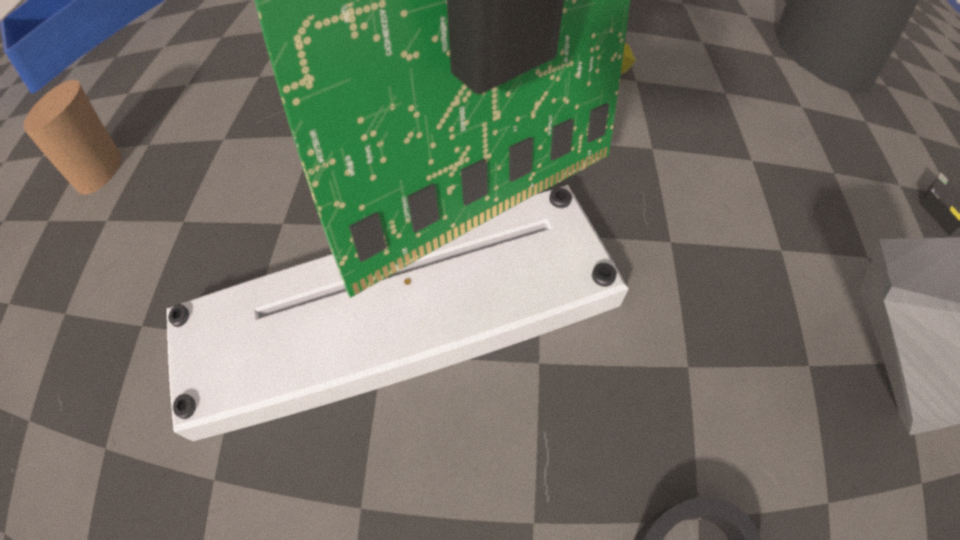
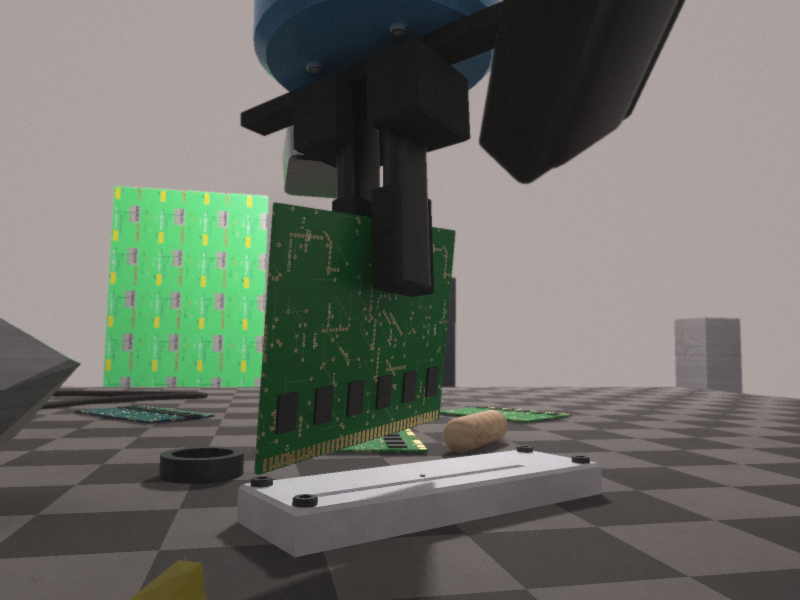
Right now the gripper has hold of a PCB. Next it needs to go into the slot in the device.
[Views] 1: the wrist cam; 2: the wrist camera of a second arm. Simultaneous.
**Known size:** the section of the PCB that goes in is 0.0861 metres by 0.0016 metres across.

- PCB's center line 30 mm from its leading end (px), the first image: [493, 115]
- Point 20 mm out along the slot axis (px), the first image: [391, 224]
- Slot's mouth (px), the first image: [403, 268]
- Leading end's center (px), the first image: [495, 214]
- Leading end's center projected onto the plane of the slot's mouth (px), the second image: [362, 487]
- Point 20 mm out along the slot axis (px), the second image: [432, 417]

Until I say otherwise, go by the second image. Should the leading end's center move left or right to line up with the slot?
Right

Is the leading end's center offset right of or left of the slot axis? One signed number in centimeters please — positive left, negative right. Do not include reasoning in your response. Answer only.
2.2
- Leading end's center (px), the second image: [363, 441]
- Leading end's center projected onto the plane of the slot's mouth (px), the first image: [494, 245]
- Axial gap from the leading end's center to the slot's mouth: 1.4 cm

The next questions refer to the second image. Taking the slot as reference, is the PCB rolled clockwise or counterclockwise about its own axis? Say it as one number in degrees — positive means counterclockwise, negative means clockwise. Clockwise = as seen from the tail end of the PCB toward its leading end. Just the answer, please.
18

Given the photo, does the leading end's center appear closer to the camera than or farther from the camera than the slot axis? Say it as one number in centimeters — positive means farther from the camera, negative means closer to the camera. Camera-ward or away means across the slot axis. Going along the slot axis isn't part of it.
-1.4
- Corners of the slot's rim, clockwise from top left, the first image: [260, 308], [542, 222], [545, 228], [261, 316]
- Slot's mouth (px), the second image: [431, 478]
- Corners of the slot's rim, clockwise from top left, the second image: [317, 494], [516, 465], [521, 466], [322, 495]

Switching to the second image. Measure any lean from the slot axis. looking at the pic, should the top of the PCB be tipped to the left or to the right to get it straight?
left

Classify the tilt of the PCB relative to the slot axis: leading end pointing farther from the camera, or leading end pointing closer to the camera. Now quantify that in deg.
Farther, 8°

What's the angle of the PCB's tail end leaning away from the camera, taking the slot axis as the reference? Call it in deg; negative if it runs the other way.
-8
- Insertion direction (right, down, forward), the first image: [0.01, 0.53, 0.85]
